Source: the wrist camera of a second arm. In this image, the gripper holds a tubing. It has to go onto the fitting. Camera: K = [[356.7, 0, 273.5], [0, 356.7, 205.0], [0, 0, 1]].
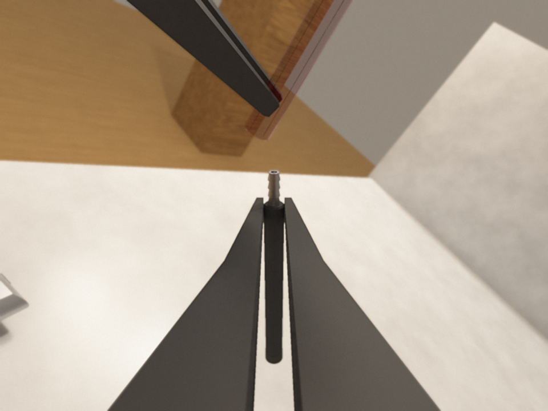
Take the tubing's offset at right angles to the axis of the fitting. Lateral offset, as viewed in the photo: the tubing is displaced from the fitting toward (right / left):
Left
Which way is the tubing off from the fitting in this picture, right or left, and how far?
Left, 5.7 mm
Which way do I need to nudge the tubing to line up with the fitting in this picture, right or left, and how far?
Right, 5.7 mm
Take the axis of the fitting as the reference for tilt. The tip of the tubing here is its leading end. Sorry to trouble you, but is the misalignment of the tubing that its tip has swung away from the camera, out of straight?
Yes
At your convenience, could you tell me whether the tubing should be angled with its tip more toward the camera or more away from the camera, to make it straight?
Toward
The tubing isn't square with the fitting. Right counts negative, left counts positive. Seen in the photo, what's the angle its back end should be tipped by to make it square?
30°
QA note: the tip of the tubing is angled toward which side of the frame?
Left
